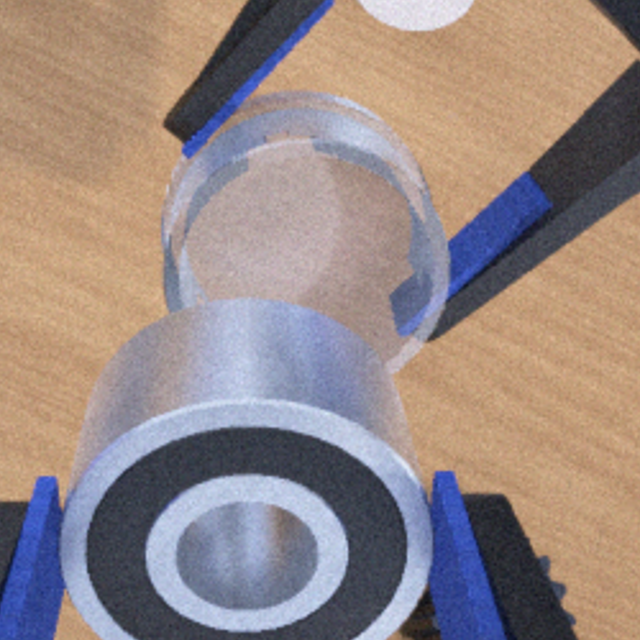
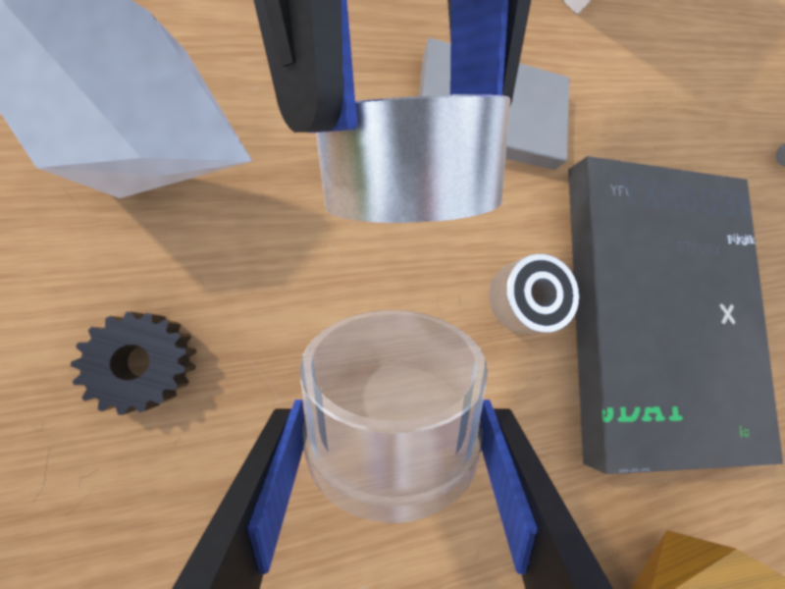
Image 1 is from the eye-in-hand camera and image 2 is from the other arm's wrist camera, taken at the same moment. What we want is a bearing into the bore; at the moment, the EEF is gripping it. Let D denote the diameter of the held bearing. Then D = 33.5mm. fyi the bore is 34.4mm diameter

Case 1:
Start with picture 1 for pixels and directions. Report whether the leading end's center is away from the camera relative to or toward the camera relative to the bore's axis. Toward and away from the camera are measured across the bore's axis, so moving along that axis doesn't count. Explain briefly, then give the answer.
Picture 1: leading end at [244, 437], bore at [306, 279]
Picture 2: leading end at [412, 202], bore at [393, 356]
Let g be the gap along the axis, d the offset away from picture 1's camera, and s the offset to the right in picture 1
s ≈ -9.2 mm
In picture 1 it looks 15.1 mm out along the axis: 0.4 g + 0.91 d + 0.08 s = 15.1
In picture 2 it looks 29.7 mm out along the axis: 0.78 g + 0.41 d - 0.47 s = 29.7
Solving: g = 30.4 mm, d = 4.0 mm
Answer: away
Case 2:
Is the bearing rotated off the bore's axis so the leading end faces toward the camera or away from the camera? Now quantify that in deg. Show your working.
If it were straight, the bearing would be seen about 33° from end-on
It's seen about 38° from end-on
Its tail end leans 38 - 33 = 5° away from the camera, so its leading end points toward the camera
Answer: toward, 5°
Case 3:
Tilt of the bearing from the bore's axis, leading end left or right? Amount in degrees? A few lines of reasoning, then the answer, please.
Leading end at [244, 437]
10 mm back along its center line: [246, 504]
If it were straight, that would be at [246, 496]
The difference has a component of 1.0 px left
At about 10.55 px/mm, that's 1.0 / 10.55 = 0.1 mm
Its tail end leans asin(0.1 / 10) = 1° that way, so its leading end points right
Answer: right, 1°
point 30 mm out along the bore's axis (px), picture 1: [328, 393]
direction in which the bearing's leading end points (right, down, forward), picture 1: [-0.02, -0.40, 0.92]
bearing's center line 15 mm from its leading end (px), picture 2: [410, 115]
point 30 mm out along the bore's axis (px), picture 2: [396, 217]
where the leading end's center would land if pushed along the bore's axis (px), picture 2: [407, 331]
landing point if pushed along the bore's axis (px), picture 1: [242, 313]
